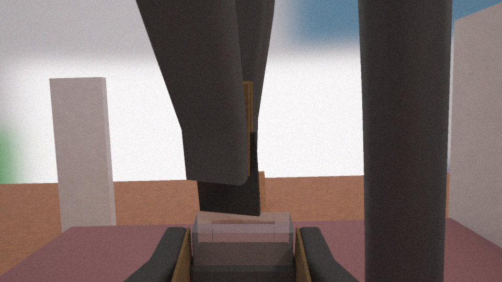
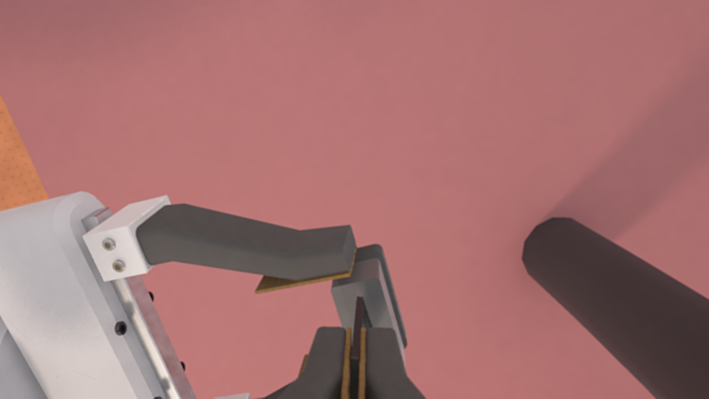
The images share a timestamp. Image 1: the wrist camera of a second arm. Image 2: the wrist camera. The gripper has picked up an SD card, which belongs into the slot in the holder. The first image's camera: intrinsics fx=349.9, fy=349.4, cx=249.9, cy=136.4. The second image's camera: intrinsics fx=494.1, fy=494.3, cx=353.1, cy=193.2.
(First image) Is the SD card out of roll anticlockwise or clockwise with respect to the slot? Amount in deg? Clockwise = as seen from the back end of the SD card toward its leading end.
Clockwise, 17 deg

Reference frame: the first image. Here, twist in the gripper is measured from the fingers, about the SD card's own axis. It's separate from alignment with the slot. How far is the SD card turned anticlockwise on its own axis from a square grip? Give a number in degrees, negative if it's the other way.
-1

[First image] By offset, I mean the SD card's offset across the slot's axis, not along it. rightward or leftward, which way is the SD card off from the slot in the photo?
leftward

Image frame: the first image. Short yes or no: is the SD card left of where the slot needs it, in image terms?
Yes

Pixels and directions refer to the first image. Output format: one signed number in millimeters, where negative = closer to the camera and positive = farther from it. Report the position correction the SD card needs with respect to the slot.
1.8

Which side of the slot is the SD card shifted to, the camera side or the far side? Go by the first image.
The camera side, 1.8 mm.
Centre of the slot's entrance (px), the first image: (243, 221)
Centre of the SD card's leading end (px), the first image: (229, 212)
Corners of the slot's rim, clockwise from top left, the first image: (212, 220), (274, 220), (274, 223), (211, 223)
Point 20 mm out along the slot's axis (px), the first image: (242, 174)
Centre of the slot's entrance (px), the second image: (369, 332)
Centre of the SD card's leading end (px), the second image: (359, 330)
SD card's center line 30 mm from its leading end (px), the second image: (354, 393)
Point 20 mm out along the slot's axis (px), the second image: (369, 373)
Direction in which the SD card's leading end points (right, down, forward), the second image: [0.05, -0.28, 0.96]
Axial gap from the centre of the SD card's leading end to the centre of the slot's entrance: 5.0 mm
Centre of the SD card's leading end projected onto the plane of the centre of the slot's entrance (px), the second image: (359, 321)
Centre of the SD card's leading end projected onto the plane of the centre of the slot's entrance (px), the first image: (230, 224)
